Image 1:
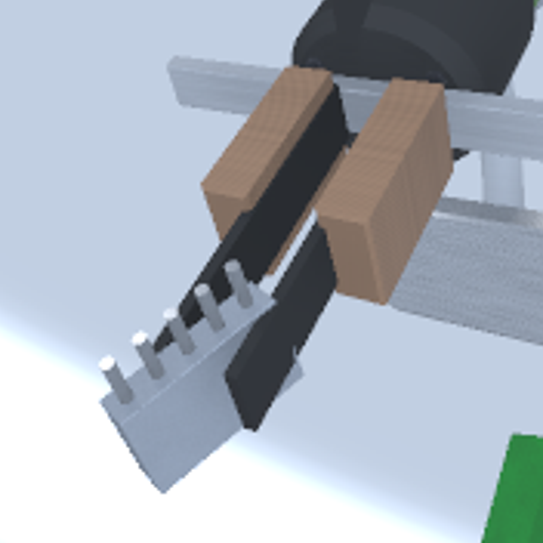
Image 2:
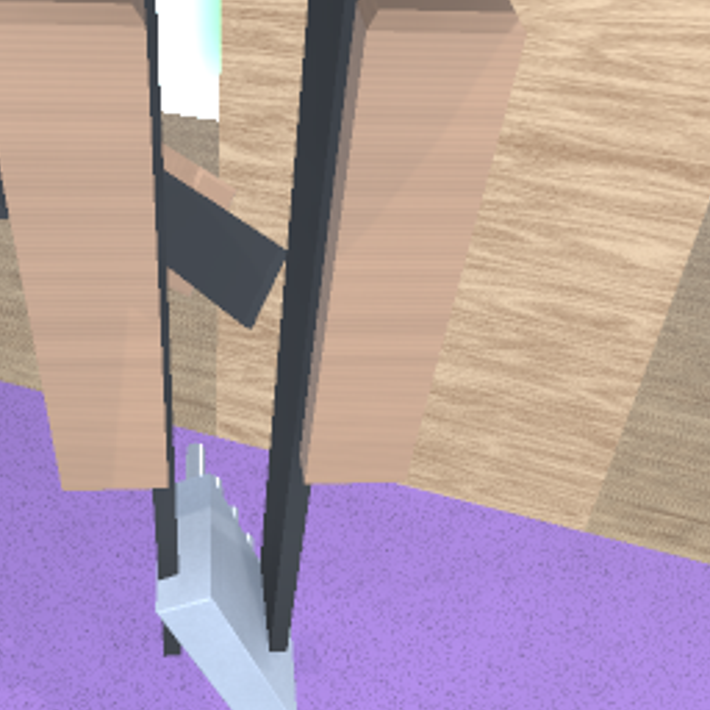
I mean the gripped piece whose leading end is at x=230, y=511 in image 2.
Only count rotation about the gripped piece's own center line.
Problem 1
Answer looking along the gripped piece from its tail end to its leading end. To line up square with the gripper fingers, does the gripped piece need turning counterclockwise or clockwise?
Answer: clockwise

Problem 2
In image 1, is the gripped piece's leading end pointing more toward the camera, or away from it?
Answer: toward
